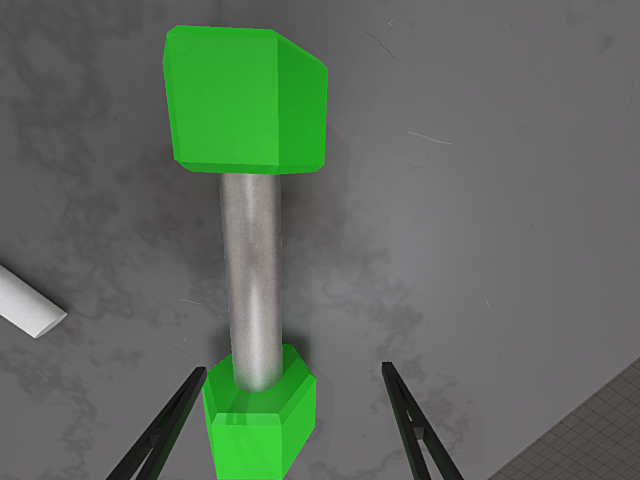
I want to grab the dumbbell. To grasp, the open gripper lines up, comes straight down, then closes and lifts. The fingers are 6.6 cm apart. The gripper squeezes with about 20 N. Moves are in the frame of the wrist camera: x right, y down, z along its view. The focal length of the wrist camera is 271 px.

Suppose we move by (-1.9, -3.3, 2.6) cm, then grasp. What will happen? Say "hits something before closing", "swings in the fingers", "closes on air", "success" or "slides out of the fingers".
success

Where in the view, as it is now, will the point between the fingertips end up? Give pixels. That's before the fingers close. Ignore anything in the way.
(258, 273)

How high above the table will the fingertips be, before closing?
1.9 cm

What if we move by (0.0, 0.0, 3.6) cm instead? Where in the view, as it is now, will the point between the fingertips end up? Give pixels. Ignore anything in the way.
(301, 335)

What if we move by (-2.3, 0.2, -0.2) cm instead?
(232, 376)

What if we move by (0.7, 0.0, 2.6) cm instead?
(315, 343)

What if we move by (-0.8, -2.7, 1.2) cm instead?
(278, 292)
